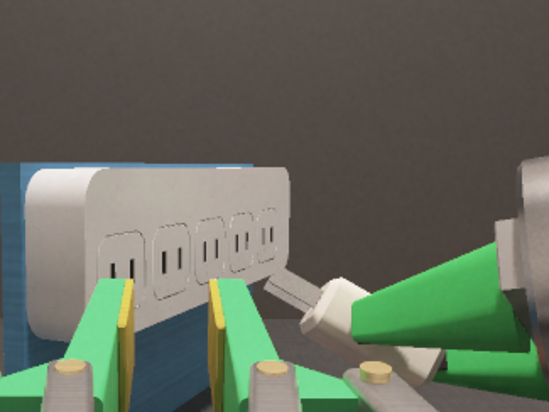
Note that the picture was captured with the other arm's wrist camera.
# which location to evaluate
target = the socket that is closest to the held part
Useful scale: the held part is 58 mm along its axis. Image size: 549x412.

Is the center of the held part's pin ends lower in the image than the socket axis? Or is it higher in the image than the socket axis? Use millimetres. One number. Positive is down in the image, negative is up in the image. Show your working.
Tip at (270, 277), socket at (172, 260)
Gap along the axis ≈ 35.4 mm
Pushed straight in, it lands at (173, 271)
Its miss has a component of 10.8 px down in the image
Scale that way ≈ 2.84 px/mm
Offset = 10.8 / 2.84 = 3.8 mm
Final answer: 3.8

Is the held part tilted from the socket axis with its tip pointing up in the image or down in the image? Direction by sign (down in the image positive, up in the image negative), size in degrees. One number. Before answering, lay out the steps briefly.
Tip at (270, 277)
50 mm back along its center line: (405, 355)
If it were straight, that would be at (429, 287)
The difference has a component of 71.7 px down in the image
At about 3.19 px/mm, that's 71.7 / 3.19 = 22.5 mm
Its back end leans asin(22.5 / 50) = 27° that way, so its tip points up in the image
Final answer: -27

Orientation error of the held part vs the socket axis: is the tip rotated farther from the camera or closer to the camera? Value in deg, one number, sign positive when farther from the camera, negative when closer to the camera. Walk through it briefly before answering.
If it were straight, the held part would be seen about 73° from end-on
It's seen about 92° from end-on
Its back end leans 92 - 73 = 19° farther from the camera, so its tip points closer to the camera
Final answer: -19

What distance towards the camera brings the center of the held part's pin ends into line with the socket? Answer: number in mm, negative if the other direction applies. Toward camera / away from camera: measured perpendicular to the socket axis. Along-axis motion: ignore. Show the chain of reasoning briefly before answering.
Tip at (270, 277), socket at (172, 260)
Gap along the axis ≈ 35.4 mm
Pushed straight in, it lands at (173, 271)
Its miss has a component of 2.1 px farther from the camera
Scale that way ≈ 1.18 px/mm
Offset = 2.1 / 1.18 = 1.8 mm
Final answer: 1.8

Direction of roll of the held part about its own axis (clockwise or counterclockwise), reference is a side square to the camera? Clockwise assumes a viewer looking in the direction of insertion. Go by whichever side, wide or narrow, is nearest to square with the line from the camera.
Clockwise

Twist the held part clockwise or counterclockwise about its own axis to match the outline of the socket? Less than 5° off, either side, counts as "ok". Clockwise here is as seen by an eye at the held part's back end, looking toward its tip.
Counterclockwise

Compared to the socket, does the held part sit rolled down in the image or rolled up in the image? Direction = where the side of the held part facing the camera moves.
Up

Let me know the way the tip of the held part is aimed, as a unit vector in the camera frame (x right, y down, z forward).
[-0.86, -0.50, 0.12]

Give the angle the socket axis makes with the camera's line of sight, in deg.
66
